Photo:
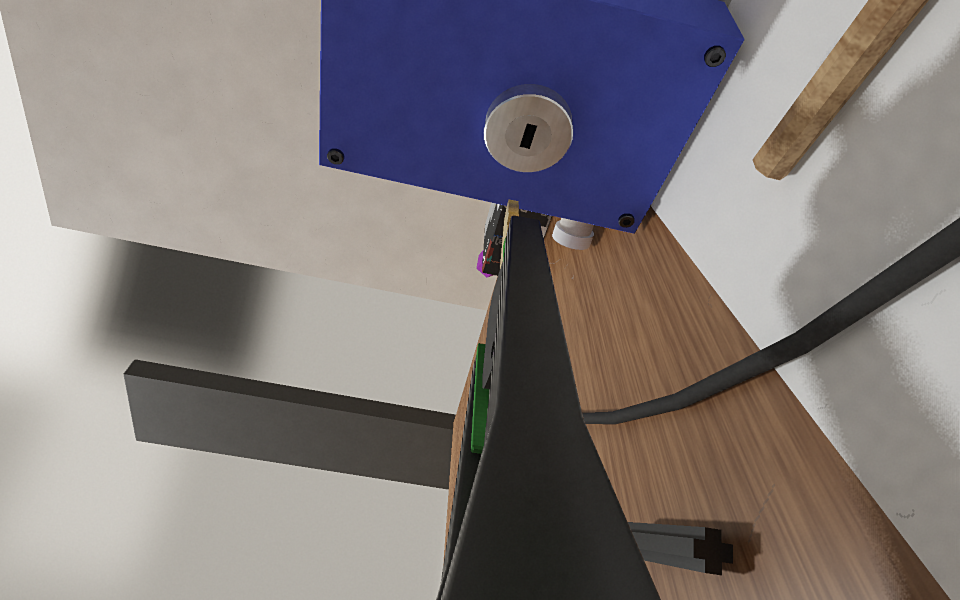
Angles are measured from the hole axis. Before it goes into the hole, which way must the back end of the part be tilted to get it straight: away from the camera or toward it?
The back end must be tilted 8° toward the camera.
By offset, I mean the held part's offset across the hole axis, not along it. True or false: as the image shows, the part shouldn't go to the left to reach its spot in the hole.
True
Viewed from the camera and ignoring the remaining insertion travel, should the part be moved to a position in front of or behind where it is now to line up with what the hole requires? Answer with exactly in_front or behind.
in_front
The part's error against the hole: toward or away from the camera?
Away
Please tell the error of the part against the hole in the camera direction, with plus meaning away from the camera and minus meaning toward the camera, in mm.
+2.5 mm
